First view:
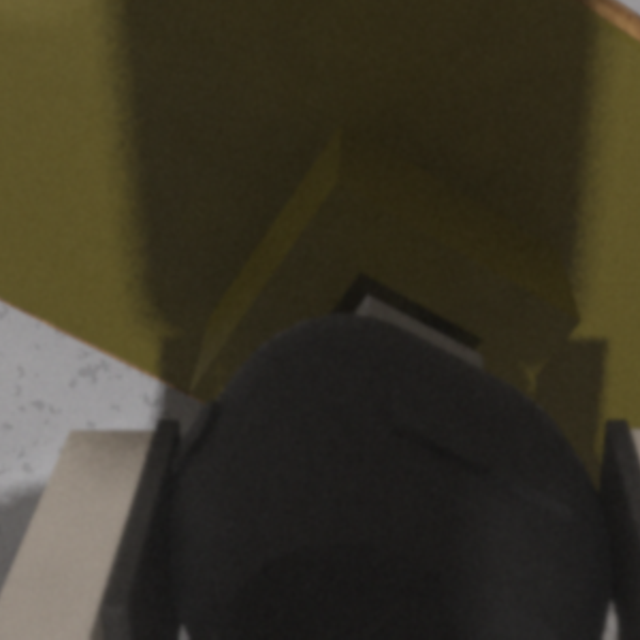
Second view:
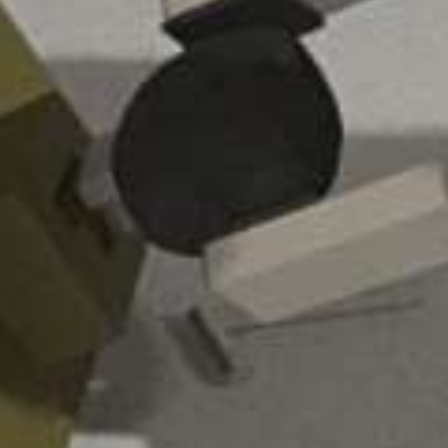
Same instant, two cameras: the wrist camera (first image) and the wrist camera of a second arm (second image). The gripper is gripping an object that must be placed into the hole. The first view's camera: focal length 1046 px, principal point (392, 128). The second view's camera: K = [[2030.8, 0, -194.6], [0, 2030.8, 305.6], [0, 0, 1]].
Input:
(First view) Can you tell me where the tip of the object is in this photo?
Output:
(389, 370)
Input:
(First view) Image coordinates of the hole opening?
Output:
(382, 358)
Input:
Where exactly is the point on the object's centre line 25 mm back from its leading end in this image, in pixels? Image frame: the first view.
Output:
(392, 597)
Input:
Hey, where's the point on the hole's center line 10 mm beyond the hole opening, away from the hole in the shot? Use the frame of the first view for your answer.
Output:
(383, 429)
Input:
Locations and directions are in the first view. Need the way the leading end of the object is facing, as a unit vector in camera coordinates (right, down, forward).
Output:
[-0.01, -0.38, 0.92]
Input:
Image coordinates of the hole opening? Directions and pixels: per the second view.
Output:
(88, 211)
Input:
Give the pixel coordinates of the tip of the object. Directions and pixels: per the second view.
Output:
(105, 194)
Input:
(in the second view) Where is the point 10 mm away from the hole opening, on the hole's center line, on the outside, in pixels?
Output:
(150, 185)
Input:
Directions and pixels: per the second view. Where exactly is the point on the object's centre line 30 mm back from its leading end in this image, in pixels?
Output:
(304, 111)
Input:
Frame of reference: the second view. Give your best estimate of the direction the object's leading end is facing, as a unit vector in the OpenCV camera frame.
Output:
[-0.76, 0.32, 0.57]
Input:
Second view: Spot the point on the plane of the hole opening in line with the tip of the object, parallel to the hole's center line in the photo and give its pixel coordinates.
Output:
(82, 204)
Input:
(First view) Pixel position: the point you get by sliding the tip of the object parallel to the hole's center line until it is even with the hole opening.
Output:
(389, 345)
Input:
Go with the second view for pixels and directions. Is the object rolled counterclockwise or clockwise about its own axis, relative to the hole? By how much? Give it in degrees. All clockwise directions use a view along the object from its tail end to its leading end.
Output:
Counterclockwise, 1 deg
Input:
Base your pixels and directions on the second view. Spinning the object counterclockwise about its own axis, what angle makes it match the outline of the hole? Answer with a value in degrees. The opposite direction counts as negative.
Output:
-1
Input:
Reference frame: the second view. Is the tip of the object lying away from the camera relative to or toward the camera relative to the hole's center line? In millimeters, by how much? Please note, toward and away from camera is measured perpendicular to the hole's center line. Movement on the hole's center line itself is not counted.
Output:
Toward, 1 mm
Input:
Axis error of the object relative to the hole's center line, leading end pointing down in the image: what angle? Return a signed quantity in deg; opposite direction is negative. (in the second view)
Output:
0
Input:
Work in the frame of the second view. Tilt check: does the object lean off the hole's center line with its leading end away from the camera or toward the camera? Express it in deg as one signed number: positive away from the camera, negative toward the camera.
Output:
0
